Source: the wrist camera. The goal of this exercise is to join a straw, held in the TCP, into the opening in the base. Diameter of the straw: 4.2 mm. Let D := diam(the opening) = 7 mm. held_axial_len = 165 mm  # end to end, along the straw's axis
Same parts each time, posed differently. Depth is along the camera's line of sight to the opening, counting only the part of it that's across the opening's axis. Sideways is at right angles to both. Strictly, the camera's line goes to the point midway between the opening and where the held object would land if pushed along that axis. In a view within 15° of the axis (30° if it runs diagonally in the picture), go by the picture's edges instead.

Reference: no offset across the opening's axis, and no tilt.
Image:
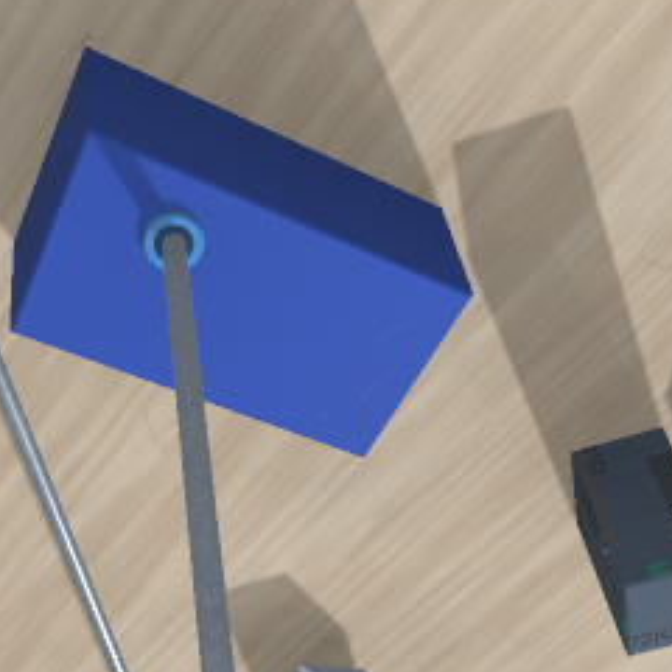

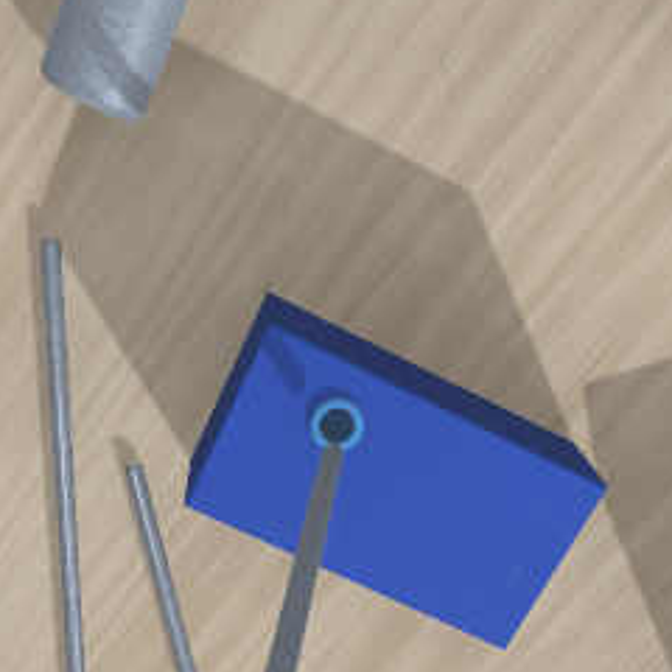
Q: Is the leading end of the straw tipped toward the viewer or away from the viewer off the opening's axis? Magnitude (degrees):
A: 0.7° toward
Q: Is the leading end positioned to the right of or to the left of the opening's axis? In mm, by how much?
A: 2 mm left
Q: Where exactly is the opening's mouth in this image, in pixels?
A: (337, 425)
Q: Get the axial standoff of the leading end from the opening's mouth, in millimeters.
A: 6

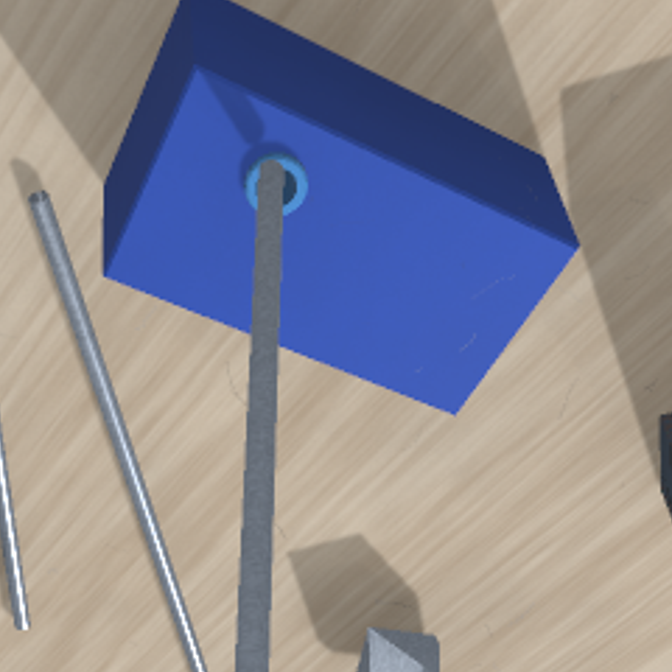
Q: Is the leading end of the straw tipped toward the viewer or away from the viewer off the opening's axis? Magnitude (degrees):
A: 3.4° toward
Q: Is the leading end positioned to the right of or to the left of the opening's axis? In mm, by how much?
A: 0 mm
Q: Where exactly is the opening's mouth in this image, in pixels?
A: (276, 187)
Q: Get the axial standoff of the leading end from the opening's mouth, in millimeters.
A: 2

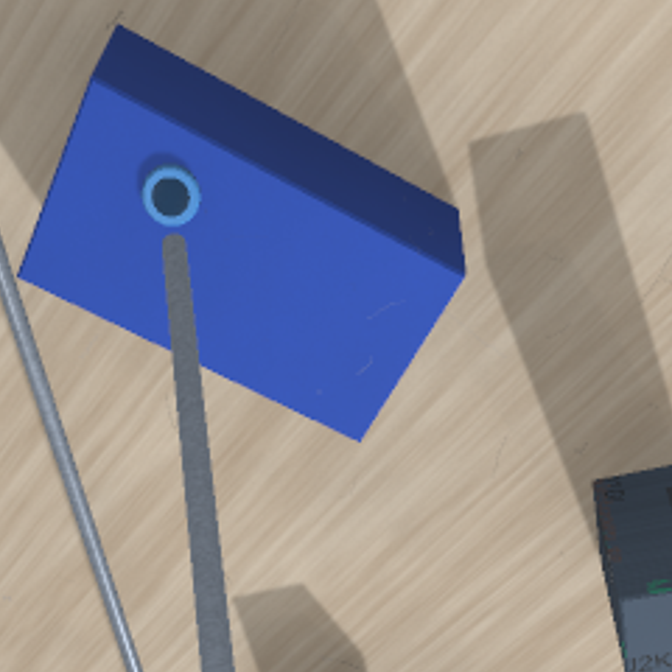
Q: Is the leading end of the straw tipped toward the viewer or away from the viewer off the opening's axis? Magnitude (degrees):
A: 3.6° toward
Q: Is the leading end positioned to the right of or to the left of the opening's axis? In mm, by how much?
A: 3 mm right
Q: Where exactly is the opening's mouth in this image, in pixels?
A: (170, 197)
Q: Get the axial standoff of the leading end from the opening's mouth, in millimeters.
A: 16

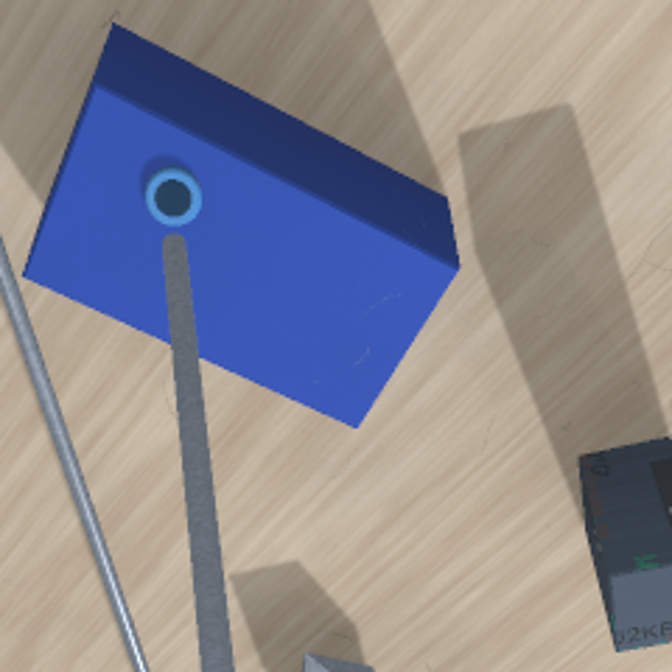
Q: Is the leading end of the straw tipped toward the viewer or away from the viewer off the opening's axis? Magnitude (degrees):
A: 2.8° toward
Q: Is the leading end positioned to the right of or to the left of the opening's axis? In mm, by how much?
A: 1 mm right
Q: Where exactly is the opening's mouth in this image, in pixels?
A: (173, 198)
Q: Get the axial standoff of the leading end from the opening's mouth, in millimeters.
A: 22

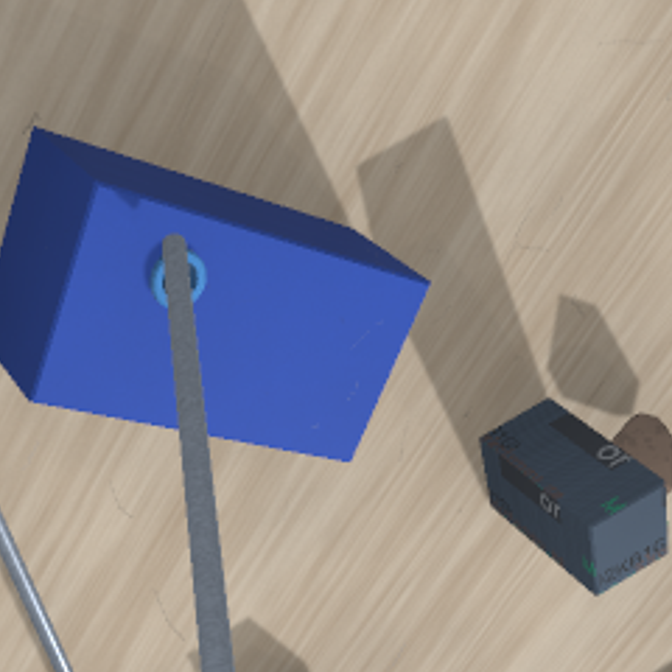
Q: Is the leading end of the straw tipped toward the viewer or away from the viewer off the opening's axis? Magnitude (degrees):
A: 9.3° away
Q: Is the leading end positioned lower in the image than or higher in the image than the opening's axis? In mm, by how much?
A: 4 mm higher
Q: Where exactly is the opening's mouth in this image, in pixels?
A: (180, 280)
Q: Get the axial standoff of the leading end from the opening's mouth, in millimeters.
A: 3

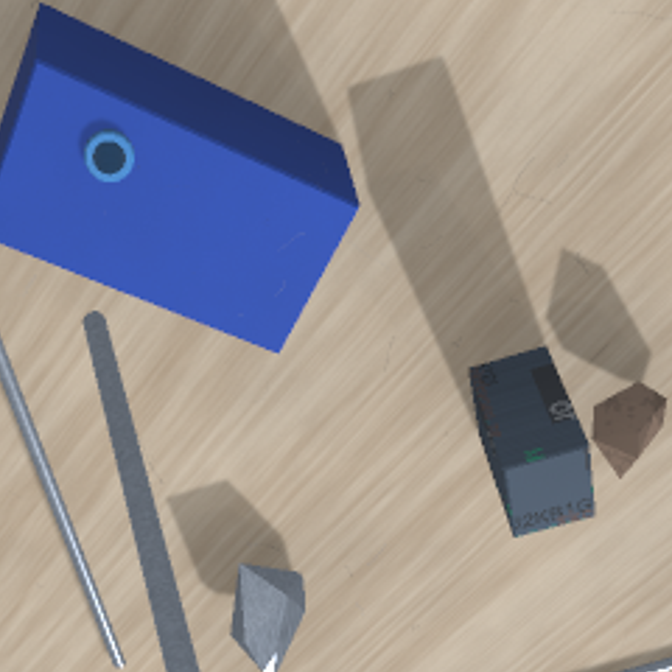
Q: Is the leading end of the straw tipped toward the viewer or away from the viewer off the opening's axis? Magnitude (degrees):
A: 4.2° away
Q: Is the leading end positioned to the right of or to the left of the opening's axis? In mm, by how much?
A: 3 mm left
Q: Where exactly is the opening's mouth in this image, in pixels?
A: (109, 157)
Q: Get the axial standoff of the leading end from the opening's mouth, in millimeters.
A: 64

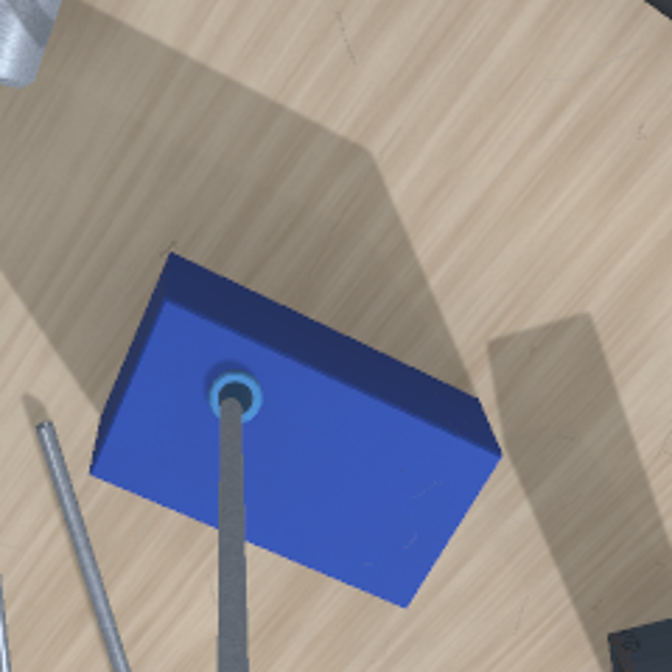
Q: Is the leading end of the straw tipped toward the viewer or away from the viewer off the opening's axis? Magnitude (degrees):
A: 0.0°
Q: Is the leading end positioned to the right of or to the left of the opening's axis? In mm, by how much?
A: 1 mm left
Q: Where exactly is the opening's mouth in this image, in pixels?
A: (235, 398)
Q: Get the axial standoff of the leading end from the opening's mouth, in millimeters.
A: 11
